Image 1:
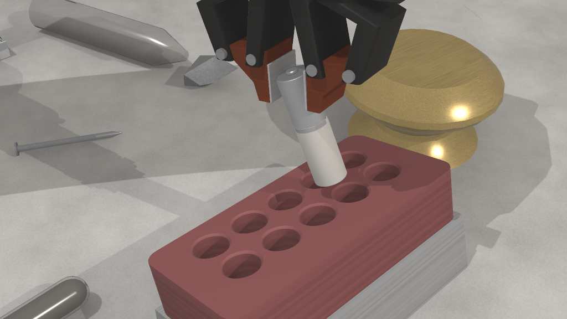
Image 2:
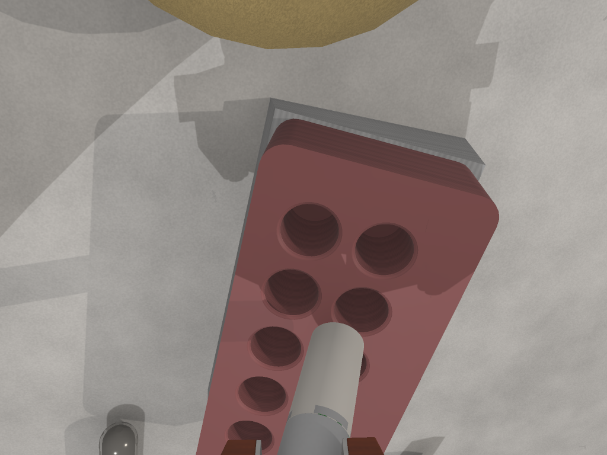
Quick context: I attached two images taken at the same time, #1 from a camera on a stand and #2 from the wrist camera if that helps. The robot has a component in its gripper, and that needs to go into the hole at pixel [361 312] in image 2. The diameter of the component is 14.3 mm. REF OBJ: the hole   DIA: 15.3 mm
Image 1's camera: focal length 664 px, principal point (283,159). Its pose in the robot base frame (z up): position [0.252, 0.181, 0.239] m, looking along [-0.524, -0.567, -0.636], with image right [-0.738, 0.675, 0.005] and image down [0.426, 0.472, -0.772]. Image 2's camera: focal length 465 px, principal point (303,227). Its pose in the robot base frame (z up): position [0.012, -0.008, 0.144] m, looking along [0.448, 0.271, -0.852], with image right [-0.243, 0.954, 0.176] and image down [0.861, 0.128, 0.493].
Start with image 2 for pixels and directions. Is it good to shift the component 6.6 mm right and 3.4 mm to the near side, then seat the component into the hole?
No. Swing the component's rear end 8° right and 5° to the near side, pivoting on its tip. Then make that move, and push it straight in.
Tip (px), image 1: (331,177)
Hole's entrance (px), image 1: (350,191)
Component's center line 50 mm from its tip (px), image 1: (292,72)
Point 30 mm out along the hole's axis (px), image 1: (341,129)
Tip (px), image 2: (337,341)
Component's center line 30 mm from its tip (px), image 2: (315,441)
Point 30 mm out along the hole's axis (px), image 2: (365,394)
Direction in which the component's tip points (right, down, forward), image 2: [0.22, -0.51, 0.83]
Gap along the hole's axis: 8.1 mm
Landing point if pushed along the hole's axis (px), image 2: (337,322)
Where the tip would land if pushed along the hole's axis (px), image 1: (333,193)
